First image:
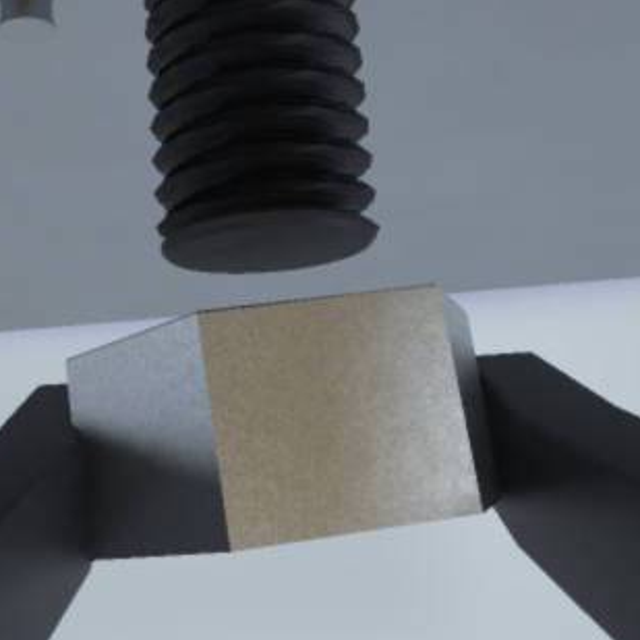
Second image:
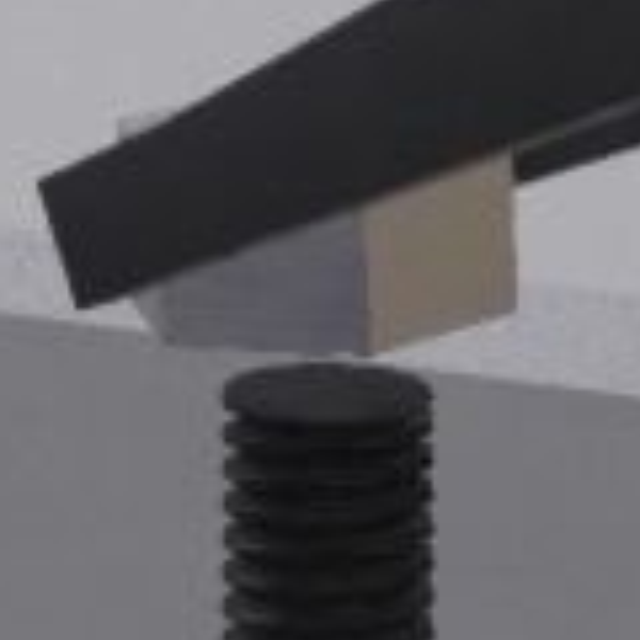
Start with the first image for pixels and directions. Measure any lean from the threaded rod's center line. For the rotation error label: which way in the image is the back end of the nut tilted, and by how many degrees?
Right, 5°
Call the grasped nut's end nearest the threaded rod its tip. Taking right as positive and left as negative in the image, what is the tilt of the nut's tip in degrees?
-5°
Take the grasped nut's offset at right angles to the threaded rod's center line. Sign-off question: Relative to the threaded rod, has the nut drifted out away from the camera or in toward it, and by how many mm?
Out away from the camera, 1.6 mm
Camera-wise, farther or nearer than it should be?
Farther
